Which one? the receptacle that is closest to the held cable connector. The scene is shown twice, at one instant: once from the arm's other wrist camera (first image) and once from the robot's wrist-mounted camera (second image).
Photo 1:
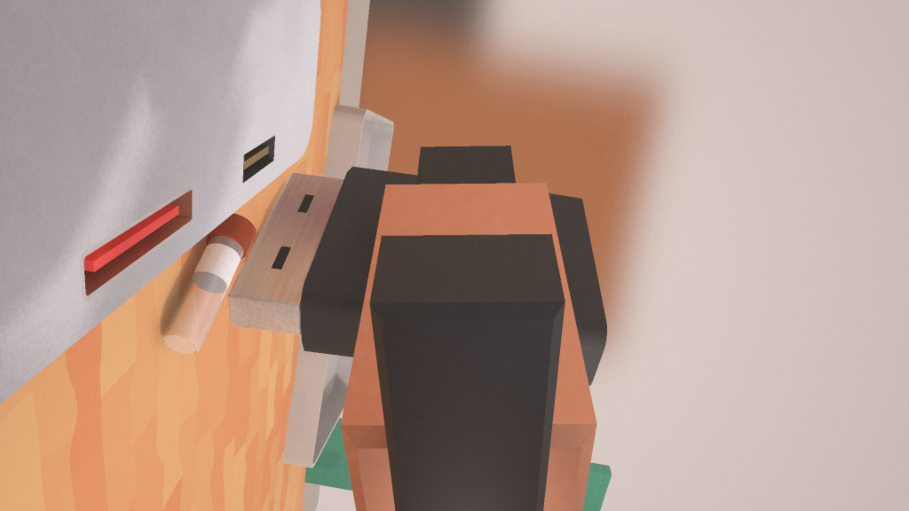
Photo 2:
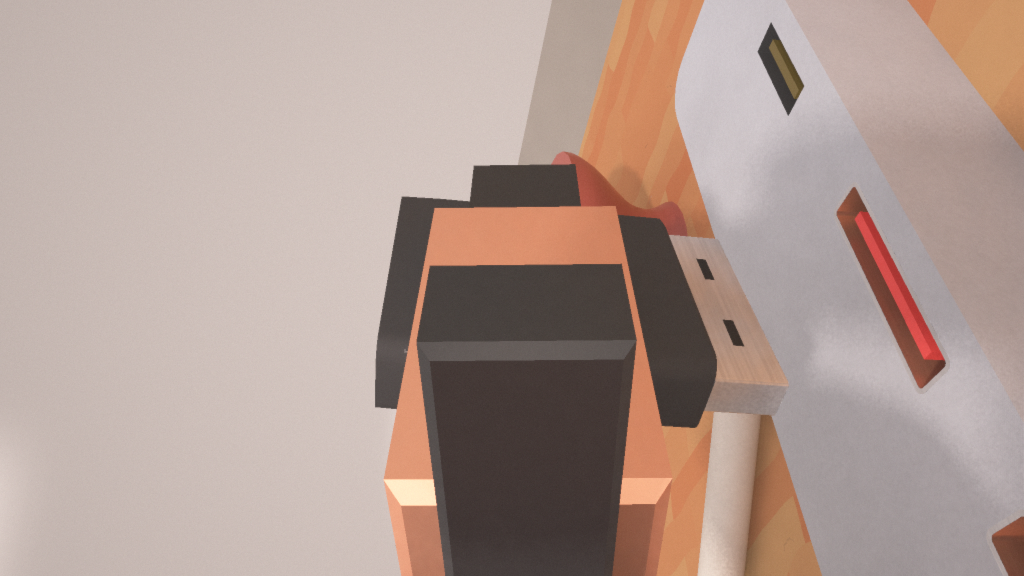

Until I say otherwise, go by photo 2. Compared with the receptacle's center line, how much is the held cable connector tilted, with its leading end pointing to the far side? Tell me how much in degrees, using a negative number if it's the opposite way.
-3
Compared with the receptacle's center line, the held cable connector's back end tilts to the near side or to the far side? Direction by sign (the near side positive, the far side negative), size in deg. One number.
-3
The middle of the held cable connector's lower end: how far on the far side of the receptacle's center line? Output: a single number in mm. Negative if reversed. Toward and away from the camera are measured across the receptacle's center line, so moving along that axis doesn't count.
1
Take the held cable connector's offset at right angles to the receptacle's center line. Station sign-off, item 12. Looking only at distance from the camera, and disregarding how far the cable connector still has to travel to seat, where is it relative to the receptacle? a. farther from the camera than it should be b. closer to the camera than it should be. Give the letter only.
a
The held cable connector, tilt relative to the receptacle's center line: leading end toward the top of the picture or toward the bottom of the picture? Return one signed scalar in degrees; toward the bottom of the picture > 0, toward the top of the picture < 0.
1
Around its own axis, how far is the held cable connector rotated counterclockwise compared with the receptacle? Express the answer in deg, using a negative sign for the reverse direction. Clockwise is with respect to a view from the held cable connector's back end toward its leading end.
14
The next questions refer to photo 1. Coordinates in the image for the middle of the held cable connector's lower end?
(264, 240)
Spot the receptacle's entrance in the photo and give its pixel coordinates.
(146, 235)
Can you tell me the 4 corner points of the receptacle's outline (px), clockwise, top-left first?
(83, 257), (192, 188), (191, 219), (85, 297)
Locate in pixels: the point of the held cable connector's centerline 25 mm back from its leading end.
(422, 260)
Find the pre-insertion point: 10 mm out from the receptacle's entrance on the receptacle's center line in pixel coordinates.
(205, 246)
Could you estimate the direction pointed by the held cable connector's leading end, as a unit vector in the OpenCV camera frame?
[-0.99, -0.13, -0.03]
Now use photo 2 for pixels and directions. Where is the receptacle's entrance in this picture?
(884, 279)
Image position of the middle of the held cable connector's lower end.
(744, 317)
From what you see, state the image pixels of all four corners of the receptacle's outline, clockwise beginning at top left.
(854, 184), (947, 364), (920, 390), (835, 213)
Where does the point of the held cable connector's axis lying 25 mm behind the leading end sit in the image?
(575, 304)
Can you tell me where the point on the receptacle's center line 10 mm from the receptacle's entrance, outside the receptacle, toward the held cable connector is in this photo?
(822, 275)
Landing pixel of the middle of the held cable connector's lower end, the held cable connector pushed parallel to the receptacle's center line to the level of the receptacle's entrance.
(878, 325)
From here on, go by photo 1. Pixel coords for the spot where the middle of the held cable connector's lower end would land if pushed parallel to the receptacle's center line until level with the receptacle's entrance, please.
(130, 216)
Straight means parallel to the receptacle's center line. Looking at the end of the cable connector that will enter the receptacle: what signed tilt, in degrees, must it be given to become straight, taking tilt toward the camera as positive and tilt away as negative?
-2°
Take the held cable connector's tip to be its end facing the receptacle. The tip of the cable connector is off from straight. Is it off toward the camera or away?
toward
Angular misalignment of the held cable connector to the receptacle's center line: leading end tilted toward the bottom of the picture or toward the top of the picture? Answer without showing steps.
down
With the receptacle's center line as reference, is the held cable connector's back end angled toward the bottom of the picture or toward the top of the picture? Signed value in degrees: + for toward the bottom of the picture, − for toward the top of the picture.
-3
